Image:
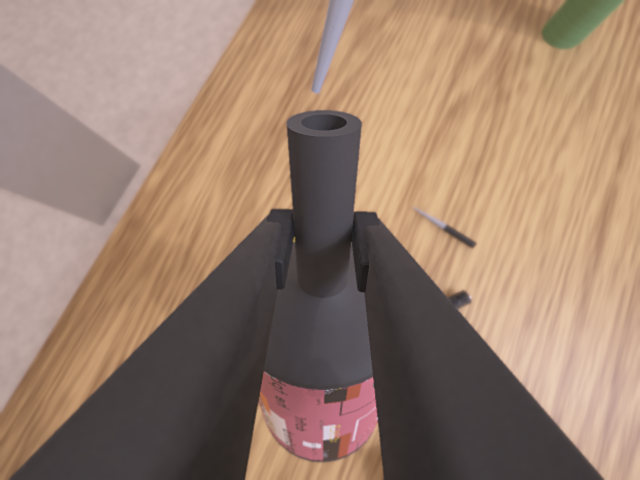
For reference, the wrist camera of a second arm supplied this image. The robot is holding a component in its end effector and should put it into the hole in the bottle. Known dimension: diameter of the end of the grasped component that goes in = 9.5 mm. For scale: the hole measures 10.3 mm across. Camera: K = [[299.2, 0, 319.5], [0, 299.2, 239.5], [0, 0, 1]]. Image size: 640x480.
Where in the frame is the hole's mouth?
x=324, y=122
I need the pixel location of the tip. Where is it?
x=315, y=91
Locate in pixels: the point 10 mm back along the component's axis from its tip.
x=329, y=40
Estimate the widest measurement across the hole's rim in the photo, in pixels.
46
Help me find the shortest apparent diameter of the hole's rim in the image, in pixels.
16
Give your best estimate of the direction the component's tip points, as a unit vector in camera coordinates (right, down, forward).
[-0.31, 0.76, 0.58]
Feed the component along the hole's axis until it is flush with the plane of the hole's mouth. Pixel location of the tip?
x=315, y=115
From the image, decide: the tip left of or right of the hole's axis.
Left
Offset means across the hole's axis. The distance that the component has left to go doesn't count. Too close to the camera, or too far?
Too far.
